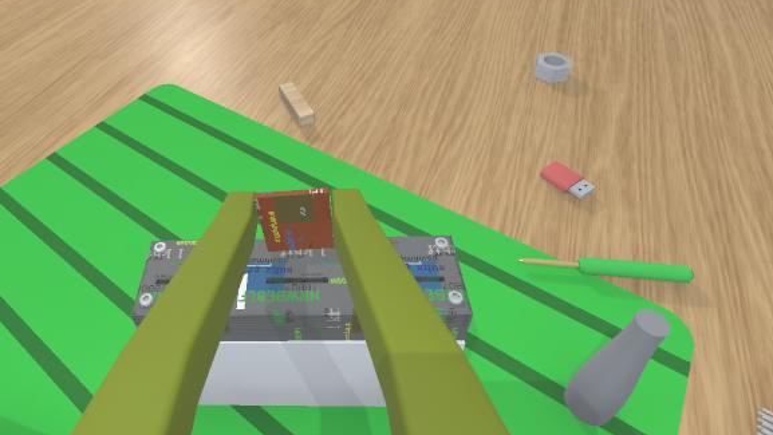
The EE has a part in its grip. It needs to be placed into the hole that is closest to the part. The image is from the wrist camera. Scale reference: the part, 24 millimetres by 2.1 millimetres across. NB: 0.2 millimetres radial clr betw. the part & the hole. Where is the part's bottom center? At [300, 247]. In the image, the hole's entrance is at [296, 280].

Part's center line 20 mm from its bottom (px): [294, 215]
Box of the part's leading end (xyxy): [268, 243, 334, 252]
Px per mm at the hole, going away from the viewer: 2.2
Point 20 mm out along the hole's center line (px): [294, 249]
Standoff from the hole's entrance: 23.2 mm
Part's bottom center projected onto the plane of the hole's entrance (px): [303, 283]
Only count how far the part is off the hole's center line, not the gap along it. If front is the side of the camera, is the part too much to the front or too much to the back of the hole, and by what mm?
Too much to the front, 1.6 mm.
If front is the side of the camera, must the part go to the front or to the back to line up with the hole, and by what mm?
To the back, 1.6 mm.
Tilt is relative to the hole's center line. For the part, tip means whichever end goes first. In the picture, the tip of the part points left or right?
right
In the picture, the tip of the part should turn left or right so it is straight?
left
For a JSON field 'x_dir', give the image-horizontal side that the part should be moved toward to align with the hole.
left
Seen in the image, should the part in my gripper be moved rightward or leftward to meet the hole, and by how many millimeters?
Leftward, 2.6 mm
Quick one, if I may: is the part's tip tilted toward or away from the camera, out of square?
Away
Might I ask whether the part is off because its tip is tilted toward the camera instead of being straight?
No
